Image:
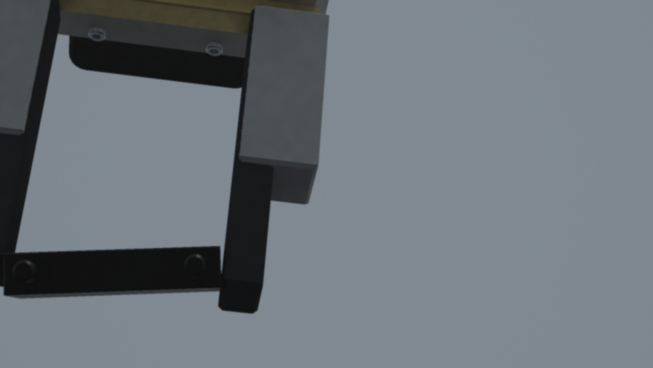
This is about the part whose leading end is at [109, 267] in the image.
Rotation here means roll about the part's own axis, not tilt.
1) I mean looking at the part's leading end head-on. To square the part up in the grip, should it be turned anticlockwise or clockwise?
Clockwise
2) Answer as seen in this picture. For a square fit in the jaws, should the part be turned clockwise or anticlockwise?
Clockwise
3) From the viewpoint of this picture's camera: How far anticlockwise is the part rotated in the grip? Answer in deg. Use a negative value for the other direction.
8
